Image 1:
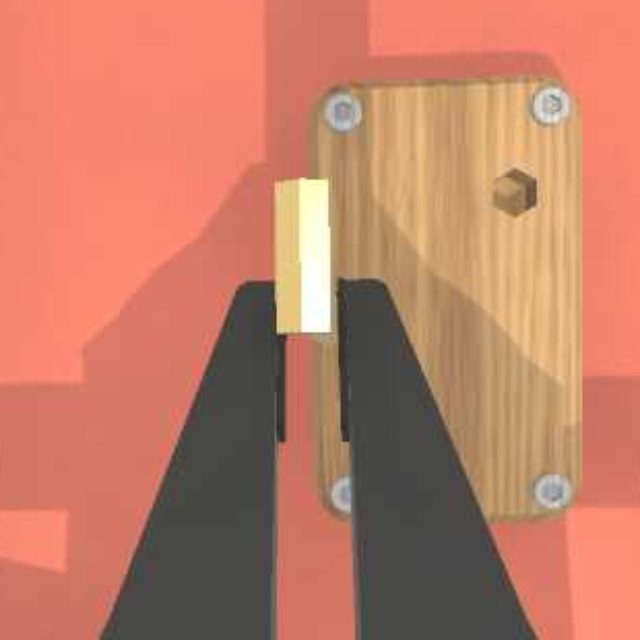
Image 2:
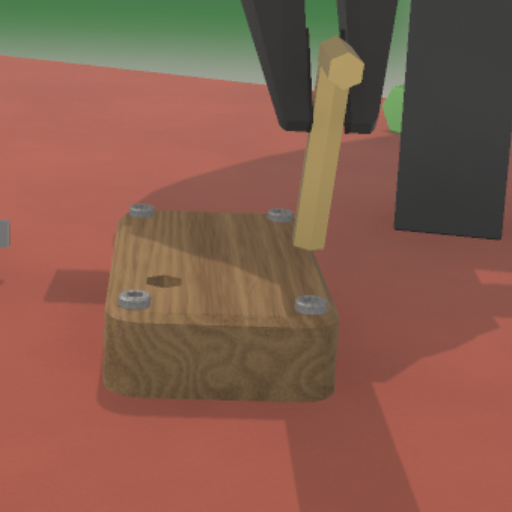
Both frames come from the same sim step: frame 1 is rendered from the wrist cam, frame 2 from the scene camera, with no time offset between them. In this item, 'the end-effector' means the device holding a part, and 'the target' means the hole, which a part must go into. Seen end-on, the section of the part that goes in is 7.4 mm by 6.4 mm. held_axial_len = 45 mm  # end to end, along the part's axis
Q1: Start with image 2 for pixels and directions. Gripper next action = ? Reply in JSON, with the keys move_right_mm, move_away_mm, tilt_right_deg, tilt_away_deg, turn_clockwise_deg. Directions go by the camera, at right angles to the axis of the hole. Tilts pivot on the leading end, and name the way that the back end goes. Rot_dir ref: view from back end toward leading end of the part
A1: {"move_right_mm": -28.7, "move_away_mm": -22.3, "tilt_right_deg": -5, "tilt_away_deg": 3, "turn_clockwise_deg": 0}
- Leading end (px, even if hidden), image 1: [326, 323]
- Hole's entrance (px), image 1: [515, 192]
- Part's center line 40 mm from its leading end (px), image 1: [304, 303]
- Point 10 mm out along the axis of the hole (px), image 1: [527, 184]
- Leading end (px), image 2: [307, 246]
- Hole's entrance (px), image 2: [164, 281]
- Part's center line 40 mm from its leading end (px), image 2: [335, 61]
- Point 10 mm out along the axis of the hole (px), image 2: [165, 231]
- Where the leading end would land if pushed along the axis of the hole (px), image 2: [306, 255]
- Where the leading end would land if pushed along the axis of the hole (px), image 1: [326, 323]
